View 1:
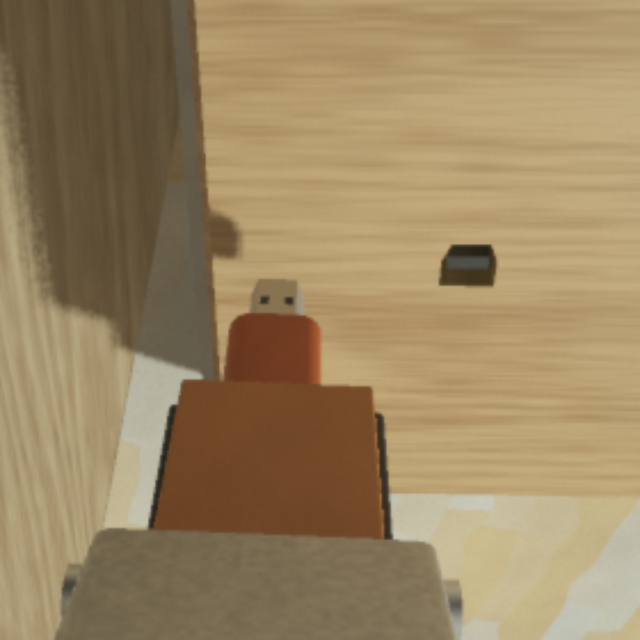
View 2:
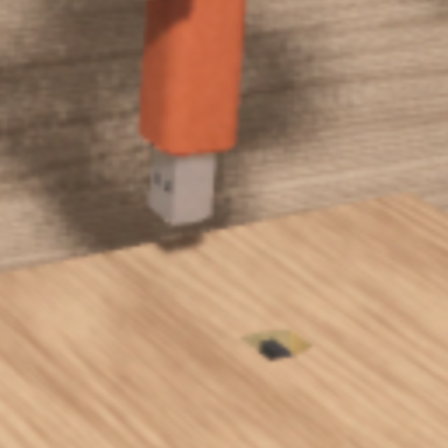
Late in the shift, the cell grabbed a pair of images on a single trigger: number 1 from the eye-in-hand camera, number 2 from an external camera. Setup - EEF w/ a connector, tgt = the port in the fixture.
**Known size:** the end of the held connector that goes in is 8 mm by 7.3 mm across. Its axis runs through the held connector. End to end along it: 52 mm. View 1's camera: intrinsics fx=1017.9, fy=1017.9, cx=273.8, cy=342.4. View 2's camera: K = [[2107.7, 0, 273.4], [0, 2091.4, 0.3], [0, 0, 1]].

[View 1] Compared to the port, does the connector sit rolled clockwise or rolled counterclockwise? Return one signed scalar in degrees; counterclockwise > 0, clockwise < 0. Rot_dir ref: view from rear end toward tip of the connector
-2
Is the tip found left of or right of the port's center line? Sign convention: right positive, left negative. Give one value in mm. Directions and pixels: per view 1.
-29.3
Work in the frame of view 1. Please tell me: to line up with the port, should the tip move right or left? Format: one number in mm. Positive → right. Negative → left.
29.3
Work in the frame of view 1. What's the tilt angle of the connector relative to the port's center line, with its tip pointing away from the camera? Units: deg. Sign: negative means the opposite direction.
3
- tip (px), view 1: (277, 298)
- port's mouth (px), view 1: (468, 265)
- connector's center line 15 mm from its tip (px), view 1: (273, 360)
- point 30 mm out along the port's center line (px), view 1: (492, 398)
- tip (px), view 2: (181, 214)
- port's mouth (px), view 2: (278, 343)
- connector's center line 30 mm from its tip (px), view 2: (194, 27)
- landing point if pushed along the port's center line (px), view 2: (180, 268)
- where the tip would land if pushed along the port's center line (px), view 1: (279, 262)
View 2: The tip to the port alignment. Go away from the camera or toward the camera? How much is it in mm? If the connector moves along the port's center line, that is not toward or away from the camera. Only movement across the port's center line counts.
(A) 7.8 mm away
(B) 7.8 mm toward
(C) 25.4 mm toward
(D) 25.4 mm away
C
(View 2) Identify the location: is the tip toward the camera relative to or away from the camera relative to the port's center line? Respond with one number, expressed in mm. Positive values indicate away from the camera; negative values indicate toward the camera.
25.4
